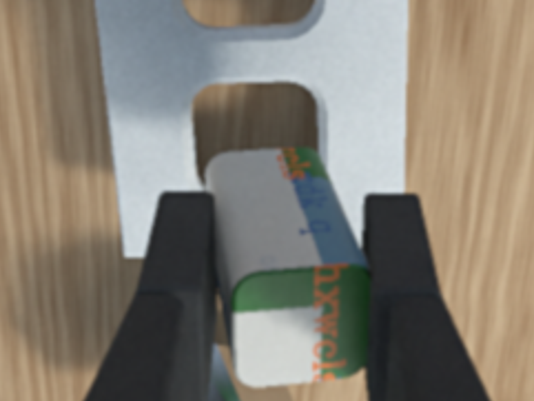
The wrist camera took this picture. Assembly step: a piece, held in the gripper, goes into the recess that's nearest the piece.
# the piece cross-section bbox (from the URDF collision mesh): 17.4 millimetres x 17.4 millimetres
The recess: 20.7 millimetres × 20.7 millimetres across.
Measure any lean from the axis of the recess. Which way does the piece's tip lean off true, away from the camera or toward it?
Toward

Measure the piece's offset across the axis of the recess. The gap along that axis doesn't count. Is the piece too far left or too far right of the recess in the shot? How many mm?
Right, 2.0 mm

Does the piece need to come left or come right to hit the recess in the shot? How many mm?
Left, 2.0 mm

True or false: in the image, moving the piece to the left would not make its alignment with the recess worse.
True

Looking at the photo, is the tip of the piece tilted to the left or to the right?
To the left.

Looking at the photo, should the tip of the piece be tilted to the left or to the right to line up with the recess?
To the right.

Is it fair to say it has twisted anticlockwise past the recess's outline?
No

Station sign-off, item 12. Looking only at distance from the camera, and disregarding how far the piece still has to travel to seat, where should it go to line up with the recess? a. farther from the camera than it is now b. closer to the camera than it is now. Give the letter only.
b

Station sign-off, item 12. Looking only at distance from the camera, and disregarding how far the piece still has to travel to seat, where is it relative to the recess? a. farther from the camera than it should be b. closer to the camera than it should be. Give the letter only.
a

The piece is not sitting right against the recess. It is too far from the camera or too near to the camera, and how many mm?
Too far from the camera, by 0.8 mm.
